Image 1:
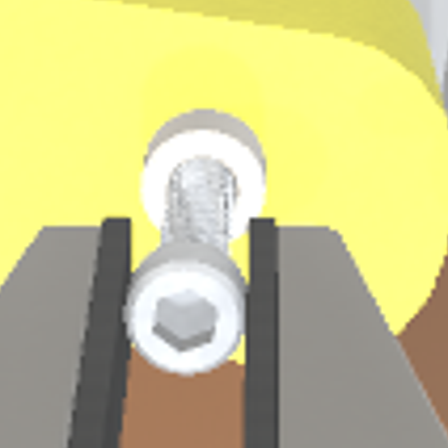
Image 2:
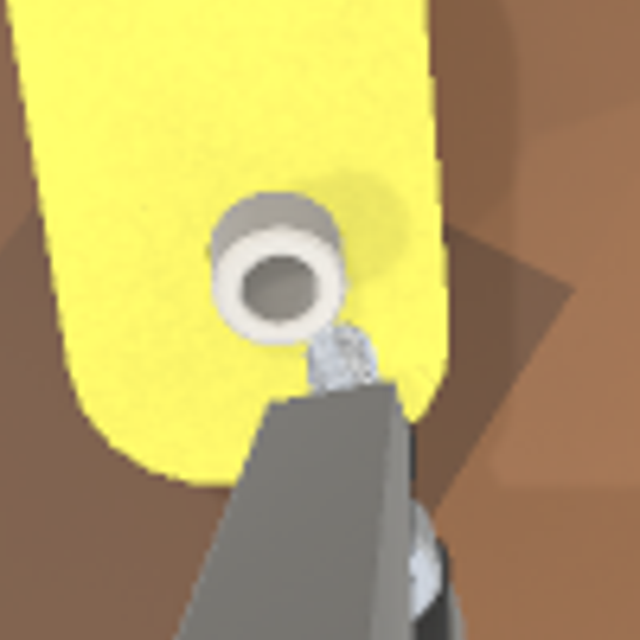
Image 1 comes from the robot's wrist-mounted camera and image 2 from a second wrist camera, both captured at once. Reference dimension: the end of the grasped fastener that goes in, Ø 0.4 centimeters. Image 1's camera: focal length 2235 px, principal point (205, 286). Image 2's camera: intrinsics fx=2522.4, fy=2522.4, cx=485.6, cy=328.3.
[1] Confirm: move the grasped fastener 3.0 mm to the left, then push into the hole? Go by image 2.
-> Yes. It's already straight, so go ahead.
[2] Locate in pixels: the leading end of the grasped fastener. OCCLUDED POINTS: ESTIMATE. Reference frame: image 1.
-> (202, 187)
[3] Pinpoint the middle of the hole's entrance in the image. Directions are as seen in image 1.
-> (202, 191)
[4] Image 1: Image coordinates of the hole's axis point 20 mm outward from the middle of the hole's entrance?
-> (191, 305)
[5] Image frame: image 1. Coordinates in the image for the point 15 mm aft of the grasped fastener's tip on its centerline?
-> (191, 270)
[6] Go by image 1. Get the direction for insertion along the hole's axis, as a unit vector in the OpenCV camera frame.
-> [0.03, -0.36, 0.93]
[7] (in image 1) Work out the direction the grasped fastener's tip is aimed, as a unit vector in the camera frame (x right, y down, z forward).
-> [0.04, -0.34, 0.94]
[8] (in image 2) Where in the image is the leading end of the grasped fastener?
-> (339, 352)
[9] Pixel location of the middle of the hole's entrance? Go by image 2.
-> (280, 291)
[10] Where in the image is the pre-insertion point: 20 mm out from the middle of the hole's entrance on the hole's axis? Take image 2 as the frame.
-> (299, 478)
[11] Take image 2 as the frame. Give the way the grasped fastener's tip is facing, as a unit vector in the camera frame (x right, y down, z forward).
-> [-0.14, -0.49, 0.86]
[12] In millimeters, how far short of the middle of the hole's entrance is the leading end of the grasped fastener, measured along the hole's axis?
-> 8.1 mm
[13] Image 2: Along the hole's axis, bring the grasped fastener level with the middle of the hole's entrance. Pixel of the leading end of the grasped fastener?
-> (329, 282)
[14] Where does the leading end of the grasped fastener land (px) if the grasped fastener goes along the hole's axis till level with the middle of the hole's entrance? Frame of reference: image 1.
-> (206, 148)
